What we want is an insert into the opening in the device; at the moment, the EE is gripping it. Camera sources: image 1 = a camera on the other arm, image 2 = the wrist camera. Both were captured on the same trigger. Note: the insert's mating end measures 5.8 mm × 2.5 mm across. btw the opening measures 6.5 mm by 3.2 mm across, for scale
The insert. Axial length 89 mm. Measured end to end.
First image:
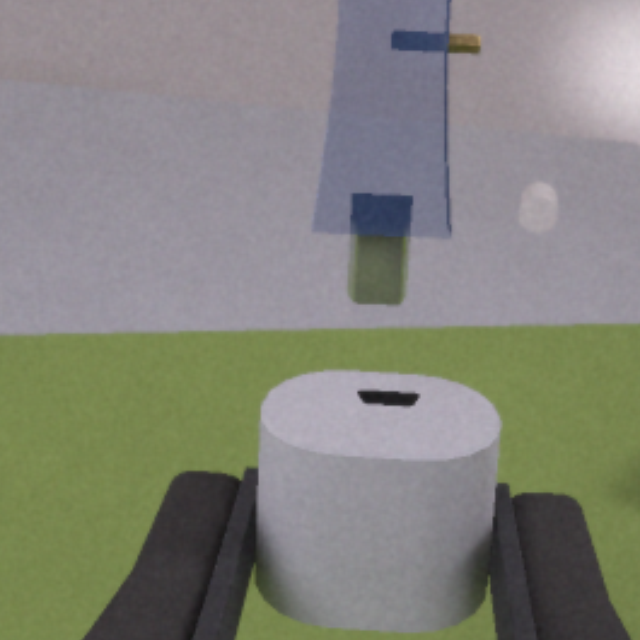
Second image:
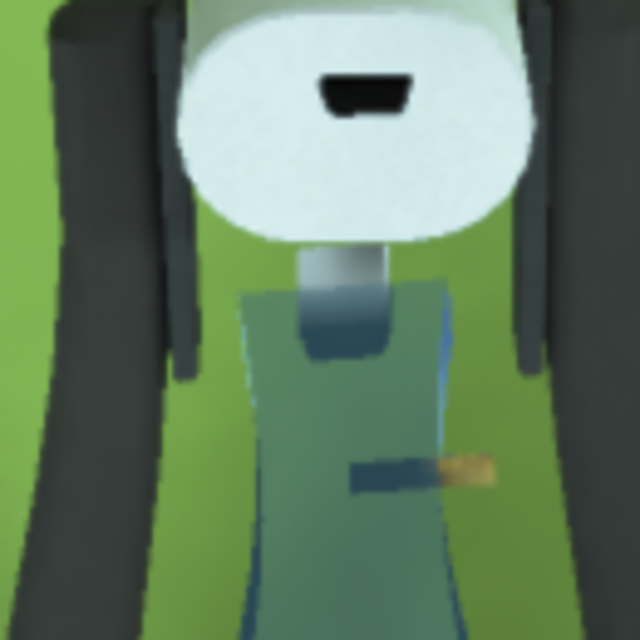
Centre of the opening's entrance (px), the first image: [388, 398]
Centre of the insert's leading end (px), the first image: [376, 299]
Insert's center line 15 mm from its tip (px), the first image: [385, 146]
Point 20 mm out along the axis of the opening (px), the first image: [399, 211]
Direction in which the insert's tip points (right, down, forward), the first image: [-0.06, 0.98, 0.19]
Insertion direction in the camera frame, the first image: [-0.06, 0.98, 0.19]
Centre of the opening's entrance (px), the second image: [365, 95]
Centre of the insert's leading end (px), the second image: [343, 261]
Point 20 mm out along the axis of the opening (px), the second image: [371, 236]
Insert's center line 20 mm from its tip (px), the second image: [348, 429]
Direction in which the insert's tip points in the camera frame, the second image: [-0.01, -0.48, 0.88]
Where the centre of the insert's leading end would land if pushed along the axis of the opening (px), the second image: [341, 171]
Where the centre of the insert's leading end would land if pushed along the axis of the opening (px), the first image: [369, 423]

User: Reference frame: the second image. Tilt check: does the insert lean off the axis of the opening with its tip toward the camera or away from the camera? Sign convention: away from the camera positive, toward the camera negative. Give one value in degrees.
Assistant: 0

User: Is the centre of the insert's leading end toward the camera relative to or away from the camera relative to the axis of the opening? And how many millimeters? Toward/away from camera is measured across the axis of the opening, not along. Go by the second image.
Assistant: 5.7 mm away

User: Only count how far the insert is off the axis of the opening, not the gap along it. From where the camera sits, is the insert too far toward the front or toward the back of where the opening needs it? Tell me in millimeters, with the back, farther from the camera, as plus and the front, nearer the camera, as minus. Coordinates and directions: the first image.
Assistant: -5.7 mm

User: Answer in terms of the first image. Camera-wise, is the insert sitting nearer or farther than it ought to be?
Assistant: nearer
